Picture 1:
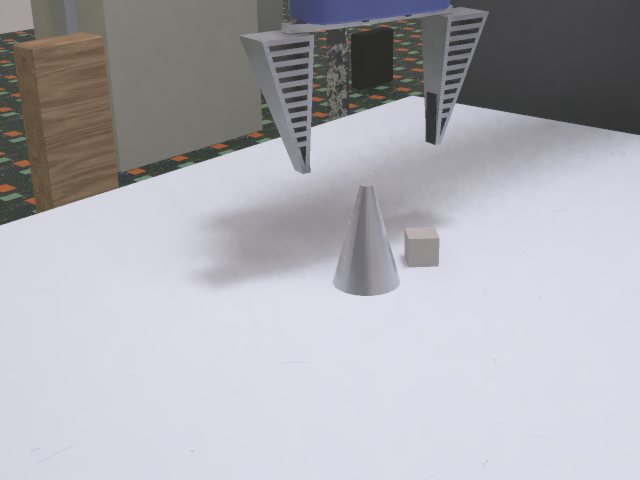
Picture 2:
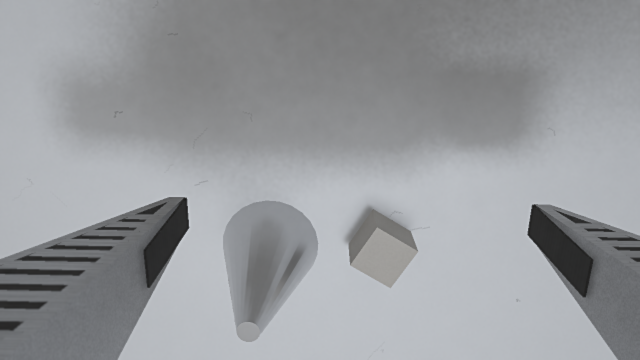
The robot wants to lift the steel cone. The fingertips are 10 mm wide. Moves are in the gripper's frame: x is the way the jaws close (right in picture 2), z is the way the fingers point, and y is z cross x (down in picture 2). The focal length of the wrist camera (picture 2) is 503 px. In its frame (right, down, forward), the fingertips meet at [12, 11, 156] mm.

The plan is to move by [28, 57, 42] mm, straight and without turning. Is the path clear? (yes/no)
no

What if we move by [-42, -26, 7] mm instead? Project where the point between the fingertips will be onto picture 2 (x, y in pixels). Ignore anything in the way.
[225, 125]

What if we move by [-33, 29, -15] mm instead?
[248, 321]

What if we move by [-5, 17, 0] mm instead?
[339, 264]

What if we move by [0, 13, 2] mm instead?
[356, 251]
